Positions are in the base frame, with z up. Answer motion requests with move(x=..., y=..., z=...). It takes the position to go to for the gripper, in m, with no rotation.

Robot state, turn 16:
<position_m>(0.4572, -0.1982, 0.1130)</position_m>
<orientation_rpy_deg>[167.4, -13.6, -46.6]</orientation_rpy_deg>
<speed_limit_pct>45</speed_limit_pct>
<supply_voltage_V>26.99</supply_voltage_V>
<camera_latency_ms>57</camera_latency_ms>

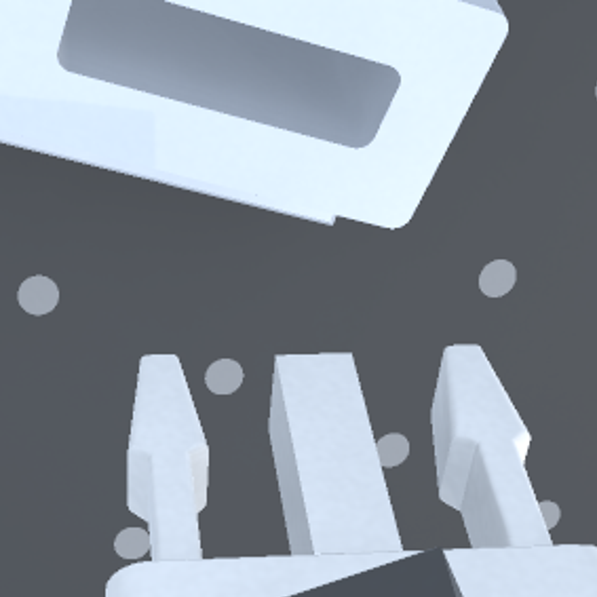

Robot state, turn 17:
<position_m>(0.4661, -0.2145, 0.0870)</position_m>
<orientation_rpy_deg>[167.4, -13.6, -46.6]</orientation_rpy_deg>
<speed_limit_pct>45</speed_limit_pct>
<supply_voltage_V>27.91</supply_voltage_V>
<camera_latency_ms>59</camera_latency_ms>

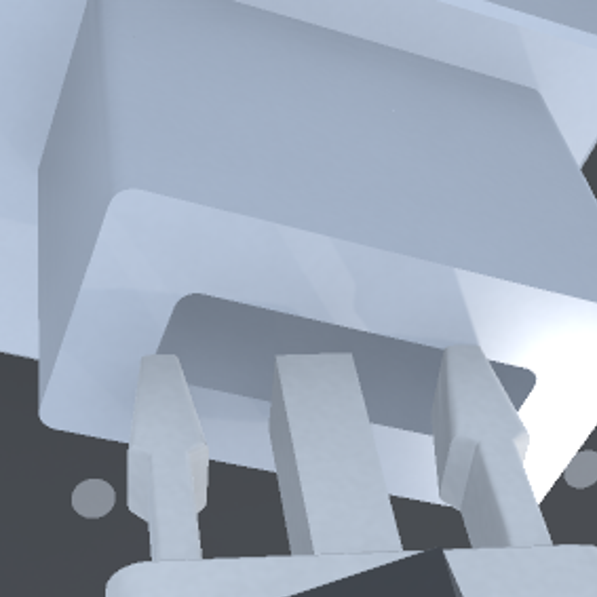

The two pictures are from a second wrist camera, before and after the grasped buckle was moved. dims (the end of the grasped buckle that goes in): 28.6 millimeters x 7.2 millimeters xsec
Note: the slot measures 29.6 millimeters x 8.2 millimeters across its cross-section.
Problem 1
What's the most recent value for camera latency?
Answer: 59 ms

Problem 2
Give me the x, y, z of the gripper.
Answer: (0.4661, -0.2145, 0.0870)

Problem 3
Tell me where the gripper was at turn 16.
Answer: (0.4572, -0.1982, 0.1130)
